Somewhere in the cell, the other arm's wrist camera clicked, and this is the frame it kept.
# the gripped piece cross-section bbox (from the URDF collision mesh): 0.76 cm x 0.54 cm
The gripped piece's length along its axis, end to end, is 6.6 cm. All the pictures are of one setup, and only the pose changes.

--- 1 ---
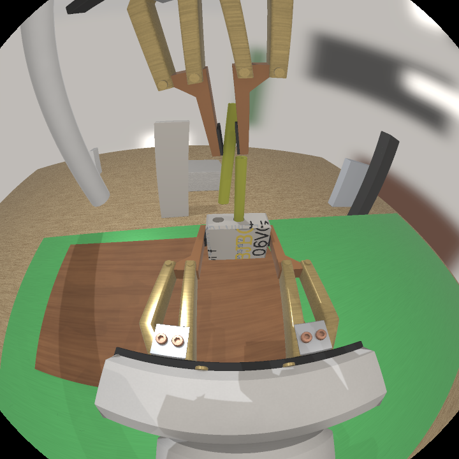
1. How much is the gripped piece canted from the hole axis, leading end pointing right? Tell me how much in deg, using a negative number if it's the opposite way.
-6
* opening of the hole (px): (218, 219)
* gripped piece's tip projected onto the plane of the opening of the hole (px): (223, 223)
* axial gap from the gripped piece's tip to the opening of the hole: 18 mm

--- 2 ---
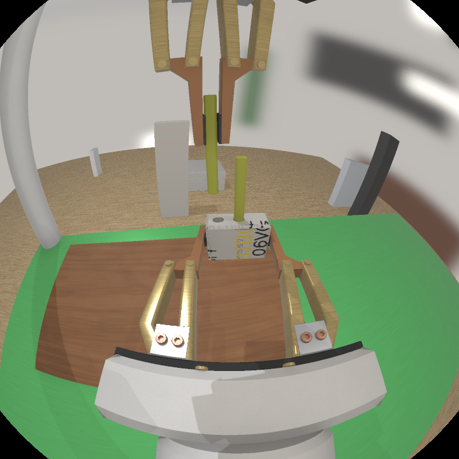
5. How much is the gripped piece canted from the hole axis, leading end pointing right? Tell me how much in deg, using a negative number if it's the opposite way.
0
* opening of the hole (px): (218, 219)
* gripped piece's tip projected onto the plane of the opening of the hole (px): (214, 218)
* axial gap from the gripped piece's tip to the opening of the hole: 22 mm

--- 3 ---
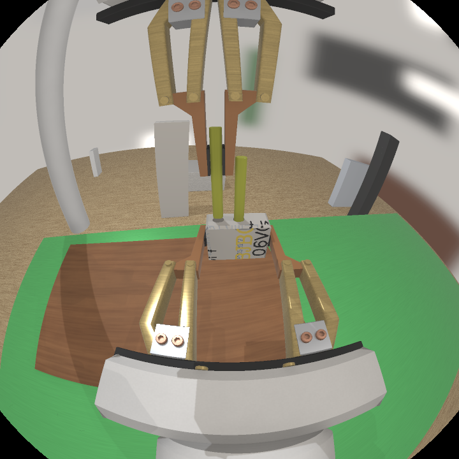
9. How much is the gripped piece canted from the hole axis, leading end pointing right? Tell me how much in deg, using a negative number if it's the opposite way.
0
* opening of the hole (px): (218, 219)
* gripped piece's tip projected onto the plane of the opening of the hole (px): (218, 219)
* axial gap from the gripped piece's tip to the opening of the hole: 3 mm

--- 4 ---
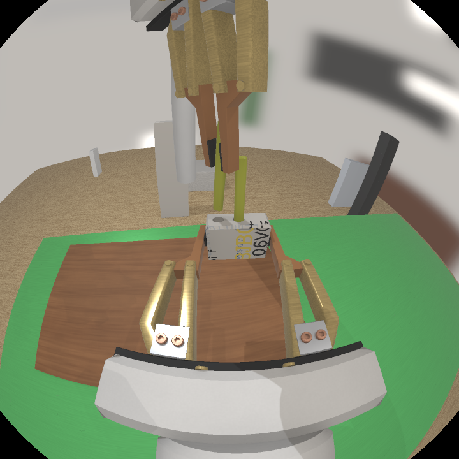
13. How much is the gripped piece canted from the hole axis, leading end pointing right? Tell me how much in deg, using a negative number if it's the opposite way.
-4
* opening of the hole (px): (218, 219)
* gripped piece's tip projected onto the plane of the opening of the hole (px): (218, 216)
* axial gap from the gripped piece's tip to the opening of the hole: 7 mm

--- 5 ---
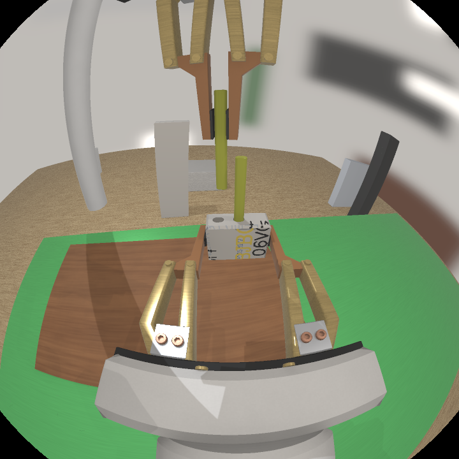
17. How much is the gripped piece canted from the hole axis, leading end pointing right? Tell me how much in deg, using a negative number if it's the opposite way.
0
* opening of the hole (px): (218, 219)
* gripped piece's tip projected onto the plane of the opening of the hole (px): (222, 217)
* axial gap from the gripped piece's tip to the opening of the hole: 25 mm

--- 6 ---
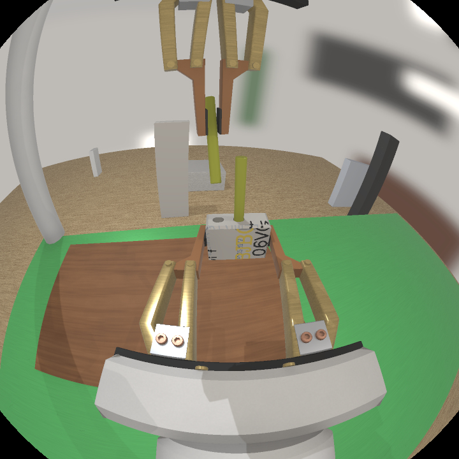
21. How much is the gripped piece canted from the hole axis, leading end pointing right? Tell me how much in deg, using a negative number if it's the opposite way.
3
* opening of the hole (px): (218, 219)
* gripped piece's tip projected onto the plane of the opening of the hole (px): (217, 217)
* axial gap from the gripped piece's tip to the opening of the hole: 29 mm

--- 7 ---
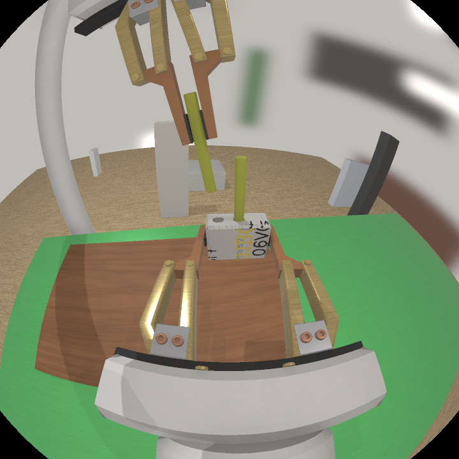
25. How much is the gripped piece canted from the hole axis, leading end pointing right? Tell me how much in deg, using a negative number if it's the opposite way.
9
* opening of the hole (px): (218, 219)
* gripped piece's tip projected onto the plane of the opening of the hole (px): (213, 220)
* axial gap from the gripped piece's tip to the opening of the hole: 25 mm

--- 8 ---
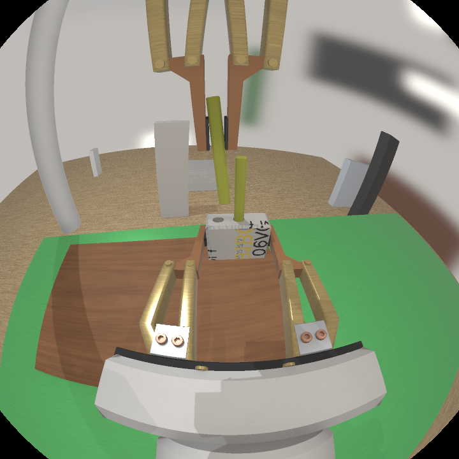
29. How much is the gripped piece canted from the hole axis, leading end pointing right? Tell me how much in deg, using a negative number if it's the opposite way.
5
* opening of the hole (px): (218, 219)
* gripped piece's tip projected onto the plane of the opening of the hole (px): (225, 228)
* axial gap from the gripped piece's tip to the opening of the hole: 21 mm
